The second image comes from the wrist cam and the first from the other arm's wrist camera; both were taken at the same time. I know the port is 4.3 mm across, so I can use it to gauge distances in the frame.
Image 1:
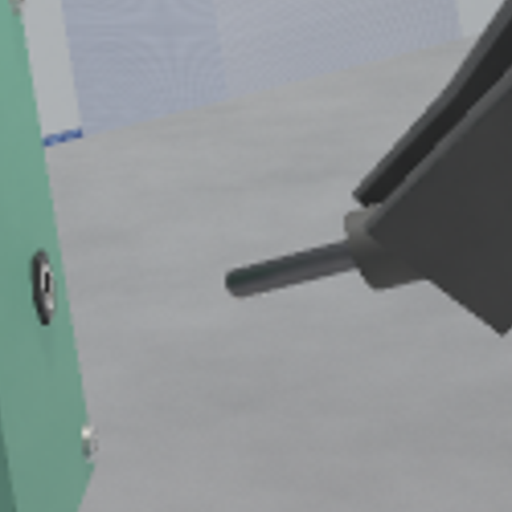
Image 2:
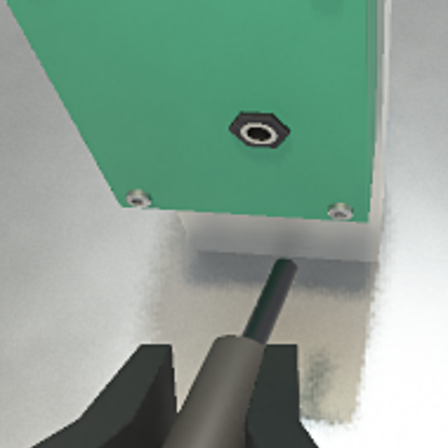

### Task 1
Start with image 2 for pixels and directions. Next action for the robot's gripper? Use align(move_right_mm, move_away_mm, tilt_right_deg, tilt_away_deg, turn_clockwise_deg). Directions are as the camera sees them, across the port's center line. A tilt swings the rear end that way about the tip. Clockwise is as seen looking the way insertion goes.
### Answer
align(-7.9, -1.9, 13, 13, 0)
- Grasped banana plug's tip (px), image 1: (229, 286)
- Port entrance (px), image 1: (48, 287)
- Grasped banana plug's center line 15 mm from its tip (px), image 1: (340, 257)
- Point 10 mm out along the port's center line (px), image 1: (124, 282)
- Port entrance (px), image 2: (258, 133)
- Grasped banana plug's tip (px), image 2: (287, 264)
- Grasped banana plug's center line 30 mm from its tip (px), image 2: (213, 432)
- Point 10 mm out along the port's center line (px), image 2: (250, 184)
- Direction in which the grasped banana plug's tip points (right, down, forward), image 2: [0.25, -0.68, 0.69]
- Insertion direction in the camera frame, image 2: [0.07, -0.86, 0.51]
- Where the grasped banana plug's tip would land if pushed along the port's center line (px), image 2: (304, 147)
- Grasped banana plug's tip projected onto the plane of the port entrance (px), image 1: (60, 295)
